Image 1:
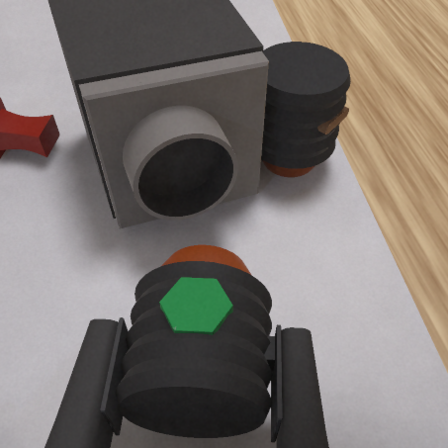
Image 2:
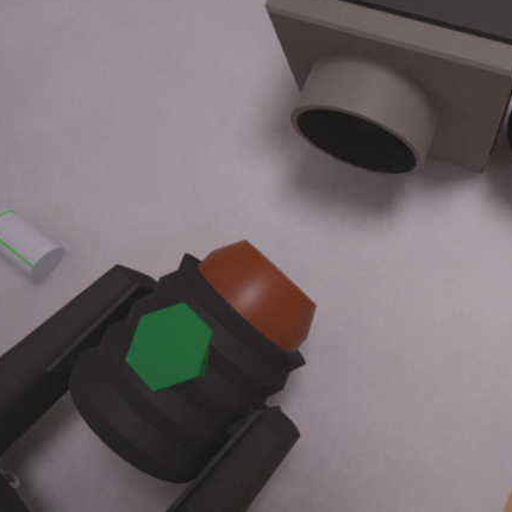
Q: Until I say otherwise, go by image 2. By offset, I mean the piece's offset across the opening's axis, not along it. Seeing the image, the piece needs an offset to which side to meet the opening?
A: The right
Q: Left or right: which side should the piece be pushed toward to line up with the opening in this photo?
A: right
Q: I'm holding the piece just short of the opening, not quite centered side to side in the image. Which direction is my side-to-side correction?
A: Rightward.
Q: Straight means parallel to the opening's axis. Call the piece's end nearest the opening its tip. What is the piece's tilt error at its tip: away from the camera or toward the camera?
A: The tip is off by 6° toward the camera.
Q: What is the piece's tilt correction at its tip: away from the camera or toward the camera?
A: The tip needs 6° away from the camera.
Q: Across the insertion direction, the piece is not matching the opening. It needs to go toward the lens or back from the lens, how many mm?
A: Toward the lens, 2 mm.
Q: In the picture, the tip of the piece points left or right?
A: right
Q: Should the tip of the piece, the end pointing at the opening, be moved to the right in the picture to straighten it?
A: No
